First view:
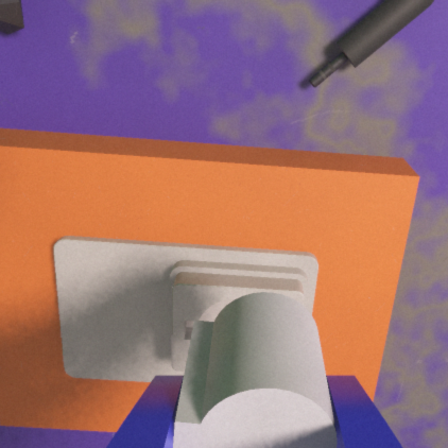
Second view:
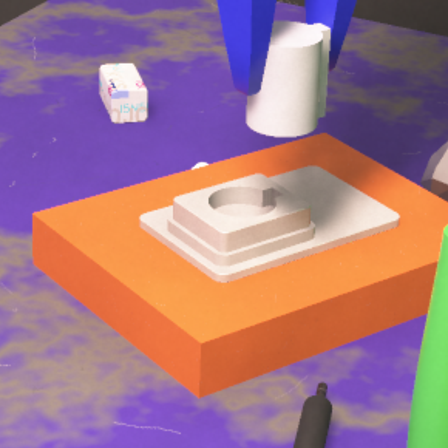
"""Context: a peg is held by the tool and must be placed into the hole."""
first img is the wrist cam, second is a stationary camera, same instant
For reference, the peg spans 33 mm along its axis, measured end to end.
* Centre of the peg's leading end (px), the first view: (264, 339)
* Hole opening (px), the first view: (235, 333)
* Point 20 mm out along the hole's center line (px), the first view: (233, 370)
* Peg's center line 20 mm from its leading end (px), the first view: (265, 395)
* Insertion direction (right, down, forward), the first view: [0.00, -0.43, 0.90]
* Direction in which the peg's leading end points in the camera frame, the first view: [0.00, -0.43, 0.90]
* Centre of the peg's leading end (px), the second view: (281, 122)
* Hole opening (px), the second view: (242, 201)
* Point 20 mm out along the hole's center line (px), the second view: (244, 154)
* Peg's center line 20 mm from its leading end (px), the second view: (284, 69)
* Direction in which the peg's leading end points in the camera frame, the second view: [-0.05, 0.90, 0.43]
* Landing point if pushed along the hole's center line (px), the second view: (275, 236)
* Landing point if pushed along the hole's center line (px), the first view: (262, 255)

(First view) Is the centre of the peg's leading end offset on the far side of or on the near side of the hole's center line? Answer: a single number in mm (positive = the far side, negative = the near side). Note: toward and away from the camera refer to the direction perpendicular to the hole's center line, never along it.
-28.9

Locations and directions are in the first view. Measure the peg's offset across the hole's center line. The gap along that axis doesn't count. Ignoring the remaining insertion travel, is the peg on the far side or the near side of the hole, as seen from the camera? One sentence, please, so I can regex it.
It is on the near side.

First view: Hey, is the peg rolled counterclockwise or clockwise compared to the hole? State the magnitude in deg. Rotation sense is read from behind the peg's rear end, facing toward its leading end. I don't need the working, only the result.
3° clockwise

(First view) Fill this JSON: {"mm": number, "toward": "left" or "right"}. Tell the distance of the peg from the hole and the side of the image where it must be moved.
{"mm": 7.9, "toward": "left"}
